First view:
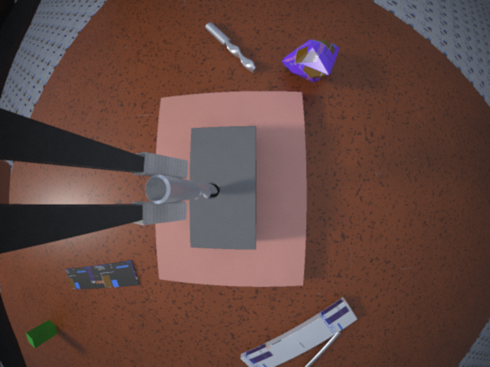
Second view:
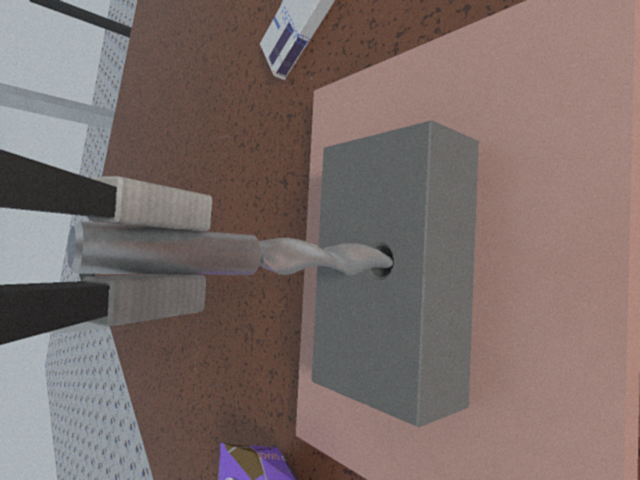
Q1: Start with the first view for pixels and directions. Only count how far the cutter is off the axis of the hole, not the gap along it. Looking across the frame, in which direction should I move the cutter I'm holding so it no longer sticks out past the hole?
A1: To the right.

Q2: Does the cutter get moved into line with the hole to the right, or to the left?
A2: right

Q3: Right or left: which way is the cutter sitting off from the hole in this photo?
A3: left
